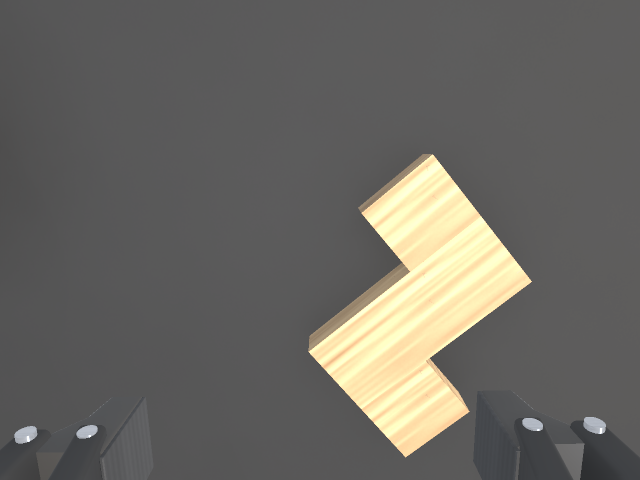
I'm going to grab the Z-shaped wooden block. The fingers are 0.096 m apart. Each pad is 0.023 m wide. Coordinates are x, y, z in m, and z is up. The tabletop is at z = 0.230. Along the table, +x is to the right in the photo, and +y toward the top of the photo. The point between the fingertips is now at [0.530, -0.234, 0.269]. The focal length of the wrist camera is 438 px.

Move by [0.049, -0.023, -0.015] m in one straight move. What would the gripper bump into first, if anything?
Nothing

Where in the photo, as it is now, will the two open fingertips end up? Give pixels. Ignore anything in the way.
[315, 462] and [598, 457]

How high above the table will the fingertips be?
0.023 m
